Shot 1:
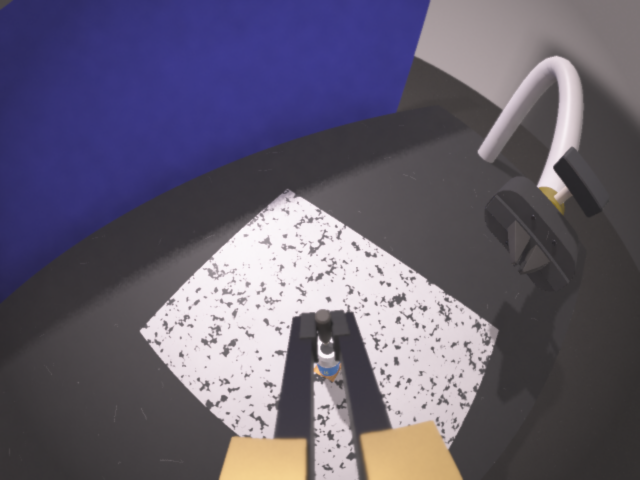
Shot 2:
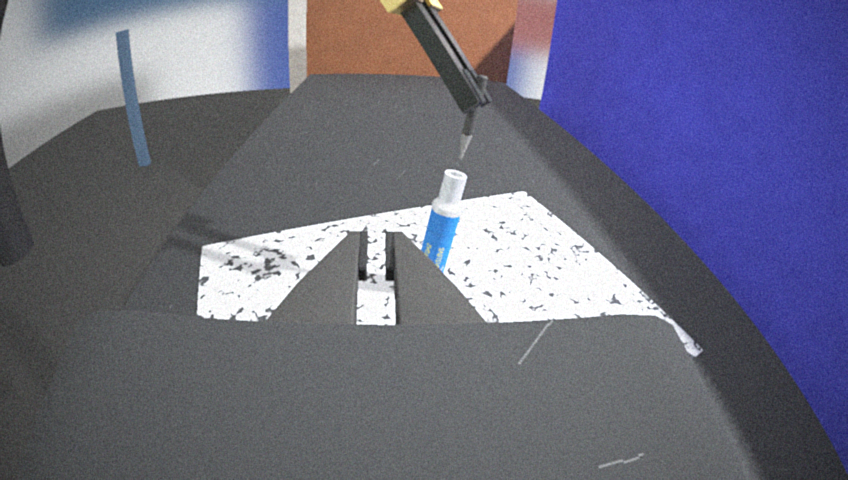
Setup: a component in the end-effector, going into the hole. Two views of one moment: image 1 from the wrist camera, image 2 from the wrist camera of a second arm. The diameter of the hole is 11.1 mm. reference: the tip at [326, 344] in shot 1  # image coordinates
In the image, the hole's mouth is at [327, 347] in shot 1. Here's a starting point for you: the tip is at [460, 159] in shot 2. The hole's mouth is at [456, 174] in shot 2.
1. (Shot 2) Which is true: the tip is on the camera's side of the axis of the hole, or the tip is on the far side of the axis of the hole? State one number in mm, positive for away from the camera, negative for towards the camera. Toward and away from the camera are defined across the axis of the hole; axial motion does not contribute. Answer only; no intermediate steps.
1
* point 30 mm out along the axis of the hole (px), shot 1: [326, 338]
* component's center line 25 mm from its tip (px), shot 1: [325, 335]
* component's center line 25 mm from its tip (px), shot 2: [469, 126]
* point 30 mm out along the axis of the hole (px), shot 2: [466, 136]
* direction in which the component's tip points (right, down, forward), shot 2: [-0.22, 0.85, 0.49]
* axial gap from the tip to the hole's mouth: 12 mm
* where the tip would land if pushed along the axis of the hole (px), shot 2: [456, 174]
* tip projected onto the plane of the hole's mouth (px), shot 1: [326, 347]
